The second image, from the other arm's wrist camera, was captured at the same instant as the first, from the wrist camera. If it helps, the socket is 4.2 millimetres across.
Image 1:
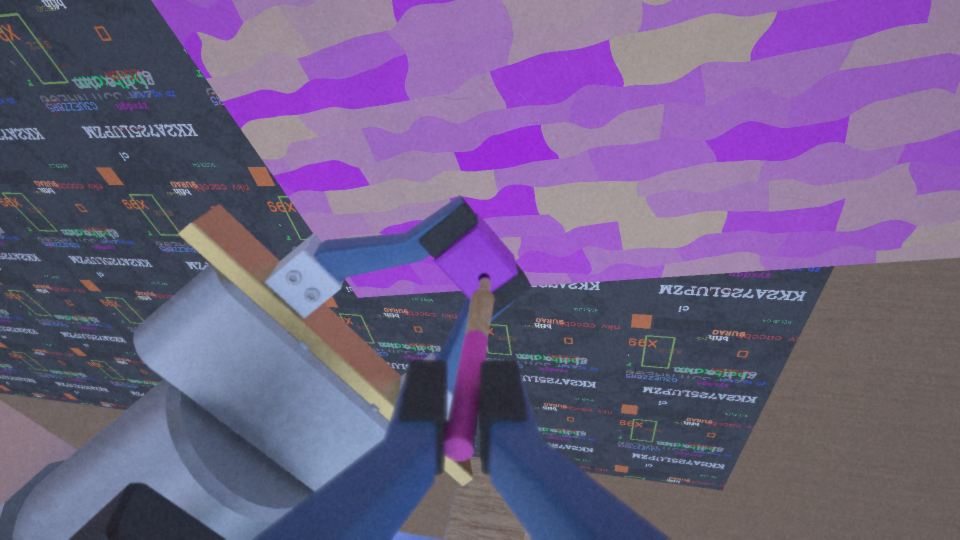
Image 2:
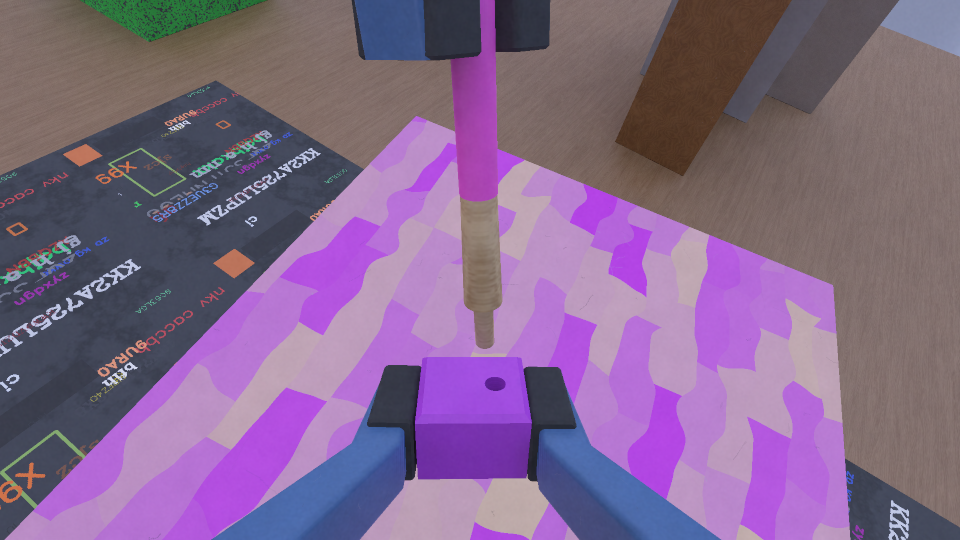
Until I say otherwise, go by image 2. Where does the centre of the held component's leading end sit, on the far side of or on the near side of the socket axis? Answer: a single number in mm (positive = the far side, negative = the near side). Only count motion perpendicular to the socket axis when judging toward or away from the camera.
+1.7
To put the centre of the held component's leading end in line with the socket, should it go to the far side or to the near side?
near side
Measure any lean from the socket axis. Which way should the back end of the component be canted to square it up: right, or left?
It should be canted right.
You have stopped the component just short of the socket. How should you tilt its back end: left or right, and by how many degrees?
Right, 3°
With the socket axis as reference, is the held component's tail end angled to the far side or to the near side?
near side
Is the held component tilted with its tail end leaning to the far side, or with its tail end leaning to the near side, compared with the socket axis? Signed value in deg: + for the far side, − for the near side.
-6
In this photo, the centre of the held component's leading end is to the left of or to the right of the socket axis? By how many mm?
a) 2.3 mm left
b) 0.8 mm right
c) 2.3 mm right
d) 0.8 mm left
a
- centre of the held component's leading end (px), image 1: (485, 282)
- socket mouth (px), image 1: (484, 278)
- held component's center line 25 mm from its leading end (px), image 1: (478, 326)
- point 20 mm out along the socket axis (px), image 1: (486, 308)
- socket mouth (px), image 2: (495, 383)
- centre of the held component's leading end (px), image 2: (484, 342)
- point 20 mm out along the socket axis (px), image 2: (499, 297)
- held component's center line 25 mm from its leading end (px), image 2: (480, 229)
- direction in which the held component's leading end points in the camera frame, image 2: [0.03, 0.83, 0.56]
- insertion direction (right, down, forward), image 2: [-0.02, 0.88, 0.47]
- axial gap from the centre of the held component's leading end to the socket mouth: 8.6 mm
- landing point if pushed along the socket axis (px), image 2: (483, 377)
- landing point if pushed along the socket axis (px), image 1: (484, 270)
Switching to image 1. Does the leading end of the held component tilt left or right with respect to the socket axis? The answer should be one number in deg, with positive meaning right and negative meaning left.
+6
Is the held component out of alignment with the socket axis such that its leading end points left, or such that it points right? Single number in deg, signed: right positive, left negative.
+6
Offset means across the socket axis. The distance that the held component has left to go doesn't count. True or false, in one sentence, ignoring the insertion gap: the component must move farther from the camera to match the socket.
True, it must move farther from the camera.
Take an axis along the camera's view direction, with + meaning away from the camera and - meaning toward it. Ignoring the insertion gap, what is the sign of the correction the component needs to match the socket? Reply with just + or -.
+
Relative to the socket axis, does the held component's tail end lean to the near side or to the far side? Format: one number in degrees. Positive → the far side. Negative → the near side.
0
